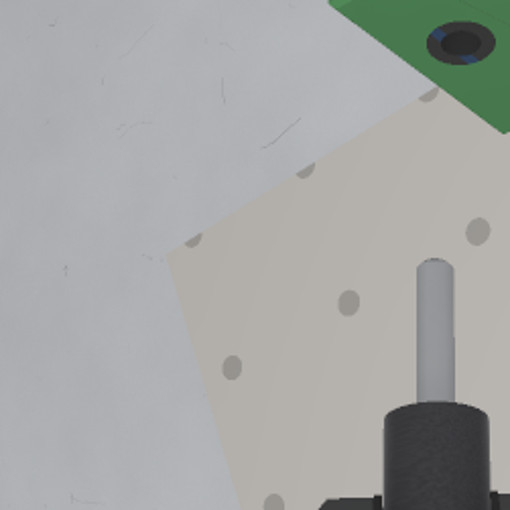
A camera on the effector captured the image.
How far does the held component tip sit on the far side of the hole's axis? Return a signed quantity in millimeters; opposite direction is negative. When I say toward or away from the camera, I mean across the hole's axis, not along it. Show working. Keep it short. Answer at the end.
Tip at x=435, y=264, hole at x=460, y=43
Gap along the axis ≈ 27.6 mm
Pushed straight in, it lands at x=428, y=47
Its miss has a component of 2.9 px to the far side
Scale that way ≈ 5.54 px/mm
Offset = 2.9 / 5.54 = 0.5 mm
Answer: +0.5
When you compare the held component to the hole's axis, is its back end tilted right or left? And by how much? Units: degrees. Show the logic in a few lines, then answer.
Tip at x=435, y=264
20 mm back along its center line: x=436, y=439
If it were straight, that would be at x=440, y=438
The difference has a component of 3.8 px left
At about 9.71 px/mm, that's 3.8 / 9.71 = 0.4 mm
Its back end leans asin(0.4 / 20) = 1° that way, so its tip points right
Answer: 1° left
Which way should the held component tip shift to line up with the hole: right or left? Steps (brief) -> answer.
Tip at x=435, y=264, hole at x=460, y=43
Gap along the axis ≈ 27.6 mm
Pushed straight in, it lands at x=428, y=47
Its miss has a component of 32.7 px left
Scale that way ≈ 8.79 px/mm
Offset = 32.7 / 8.79 = 3.7 mm
Answer: right
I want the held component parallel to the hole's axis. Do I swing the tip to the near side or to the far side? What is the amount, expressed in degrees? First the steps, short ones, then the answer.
If it were straight, the held component would be seen about 62° from end-on
It's seen about 63° from end-on
Its back end leans 63 - 62 = 1° to the far side, so its tip points to the near side
Answer: 1° to the far side
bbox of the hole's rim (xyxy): [440, 30, 481, 55]
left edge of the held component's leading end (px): x=422, y=264
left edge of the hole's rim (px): x=440, y=44
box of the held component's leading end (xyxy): [422, 258, 447, 270]
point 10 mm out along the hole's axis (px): x=463, y=119
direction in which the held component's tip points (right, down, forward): [-0.01, -0.95, 0.31]
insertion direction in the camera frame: [-0.03, -0.95, 0.32]
